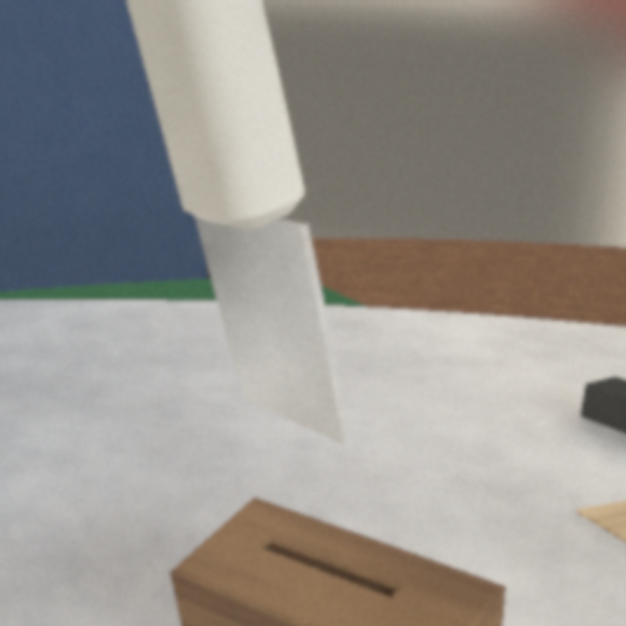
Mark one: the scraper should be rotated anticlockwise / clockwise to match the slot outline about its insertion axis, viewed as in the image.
anticlockwise
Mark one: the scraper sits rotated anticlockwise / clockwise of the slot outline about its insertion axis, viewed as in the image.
clockwise
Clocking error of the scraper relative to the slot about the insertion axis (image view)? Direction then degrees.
CW 15 deg
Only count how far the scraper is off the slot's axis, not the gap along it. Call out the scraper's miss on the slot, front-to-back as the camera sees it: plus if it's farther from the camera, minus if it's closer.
+1.8 mm
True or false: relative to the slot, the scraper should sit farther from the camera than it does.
False
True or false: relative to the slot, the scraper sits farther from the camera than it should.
True
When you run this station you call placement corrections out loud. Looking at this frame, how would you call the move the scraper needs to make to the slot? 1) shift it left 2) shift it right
2
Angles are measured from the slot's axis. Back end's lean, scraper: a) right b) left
b
